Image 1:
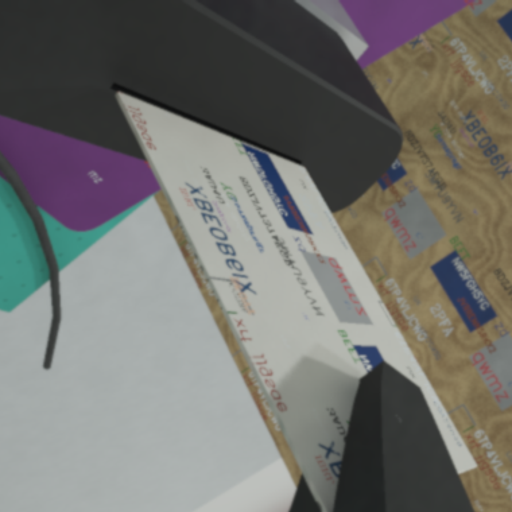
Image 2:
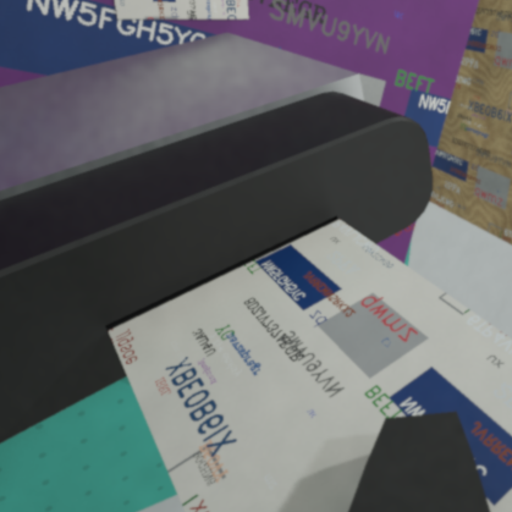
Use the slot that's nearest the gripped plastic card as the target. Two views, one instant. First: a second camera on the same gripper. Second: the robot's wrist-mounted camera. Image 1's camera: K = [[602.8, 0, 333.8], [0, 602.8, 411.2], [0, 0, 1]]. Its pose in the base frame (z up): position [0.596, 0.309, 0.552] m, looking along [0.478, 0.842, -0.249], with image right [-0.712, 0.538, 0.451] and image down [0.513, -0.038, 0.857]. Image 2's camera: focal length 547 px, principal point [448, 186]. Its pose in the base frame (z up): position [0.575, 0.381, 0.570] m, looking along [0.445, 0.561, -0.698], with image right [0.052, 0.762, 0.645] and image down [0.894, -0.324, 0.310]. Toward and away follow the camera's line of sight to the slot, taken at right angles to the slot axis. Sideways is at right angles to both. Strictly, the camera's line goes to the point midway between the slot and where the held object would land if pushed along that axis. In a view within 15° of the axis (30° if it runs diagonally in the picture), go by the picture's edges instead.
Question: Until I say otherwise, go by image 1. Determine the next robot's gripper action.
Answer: It's lined up and straight, so guide it straight in.
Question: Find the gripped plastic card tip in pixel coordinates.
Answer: [225, 136]
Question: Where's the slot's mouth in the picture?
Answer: [222, 131]
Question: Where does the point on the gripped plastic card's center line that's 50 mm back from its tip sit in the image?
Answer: [328, 325]
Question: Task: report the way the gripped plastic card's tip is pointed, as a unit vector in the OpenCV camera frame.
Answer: [-0.45, -0.86, 0.25]
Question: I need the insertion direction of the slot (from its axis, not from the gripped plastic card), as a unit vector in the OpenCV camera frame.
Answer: [-0.45, -0.86, 0.25]
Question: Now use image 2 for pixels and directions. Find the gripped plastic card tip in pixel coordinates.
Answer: [237, 270]
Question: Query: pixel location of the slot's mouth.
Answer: [235, 266]
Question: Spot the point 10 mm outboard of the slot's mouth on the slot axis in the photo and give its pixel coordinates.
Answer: [252, 285]
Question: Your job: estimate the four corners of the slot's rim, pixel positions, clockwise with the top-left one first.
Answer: [109, 323], [334, 216], [335, 221], [112, 328]
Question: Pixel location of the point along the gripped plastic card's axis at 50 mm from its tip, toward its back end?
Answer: [352, 397]
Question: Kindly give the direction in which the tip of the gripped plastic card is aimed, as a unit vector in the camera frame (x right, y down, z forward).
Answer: [-0.65, -0.31, 0.70]
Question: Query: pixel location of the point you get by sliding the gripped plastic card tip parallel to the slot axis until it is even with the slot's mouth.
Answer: [234, 266]
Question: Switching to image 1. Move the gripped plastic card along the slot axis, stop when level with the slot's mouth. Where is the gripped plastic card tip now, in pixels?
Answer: [221, 130]
